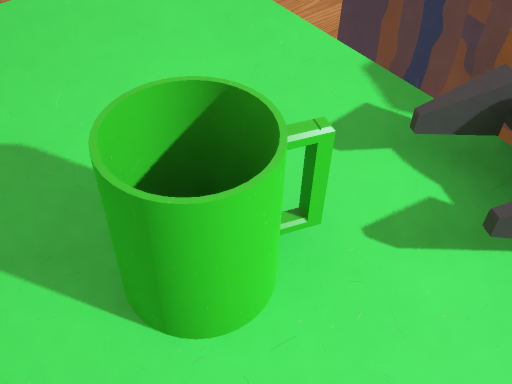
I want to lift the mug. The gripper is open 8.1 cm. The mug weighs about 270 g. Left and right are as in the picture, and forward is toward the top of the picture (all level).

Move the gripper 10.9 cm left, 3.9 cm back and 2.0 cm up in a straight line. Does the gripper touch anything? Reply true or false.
false
